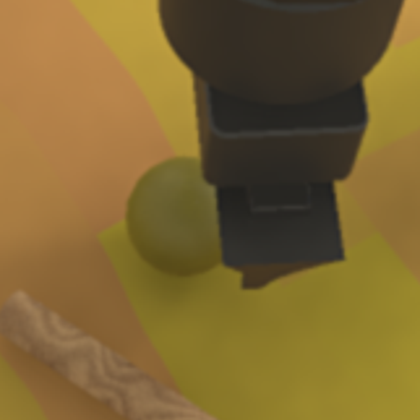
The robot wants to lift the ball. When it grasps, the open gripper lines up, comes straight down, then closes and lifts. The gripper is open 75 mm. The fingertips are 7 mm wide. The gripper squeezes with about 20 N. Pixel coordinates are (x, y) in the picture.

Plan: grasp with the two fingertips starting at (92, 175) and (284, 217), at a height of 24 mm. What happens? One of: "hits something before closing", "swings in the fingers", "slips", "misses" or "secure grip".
secure grip
